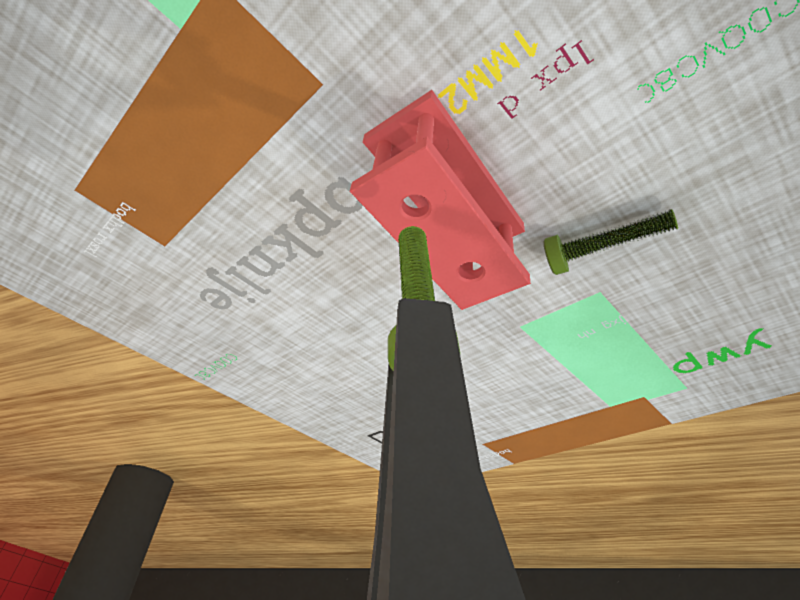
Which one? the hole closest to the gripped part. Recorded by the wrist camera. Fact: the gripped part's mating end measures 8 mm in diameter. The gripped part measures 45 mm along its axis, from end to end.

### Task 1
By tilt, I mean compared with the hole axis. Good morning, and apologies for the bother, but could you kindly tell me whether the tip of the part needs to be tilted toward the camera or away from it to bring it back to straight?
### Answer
Toward
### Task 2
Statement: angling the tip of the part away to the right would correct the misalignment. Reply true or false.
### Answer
true
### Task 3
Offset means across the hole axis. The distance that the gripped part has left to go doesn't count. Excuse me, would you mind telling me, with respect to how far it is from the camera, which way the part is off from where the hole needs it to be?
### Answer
Too near the camera
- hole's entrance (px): (415, 207)
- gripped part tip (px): (412, 237)
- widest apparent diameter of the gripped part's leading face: 28 px
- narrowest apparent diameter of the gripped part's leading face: 23 px
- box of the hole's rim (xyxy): [401, 196, 429, 218]
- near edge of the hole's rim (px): (416, 196)
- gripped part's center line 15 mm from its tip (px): (415, 270)
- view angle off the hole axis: 38.5°
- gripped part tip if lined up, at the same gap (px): (410, 247)
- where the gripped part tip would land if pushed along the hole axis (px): (416, 198)
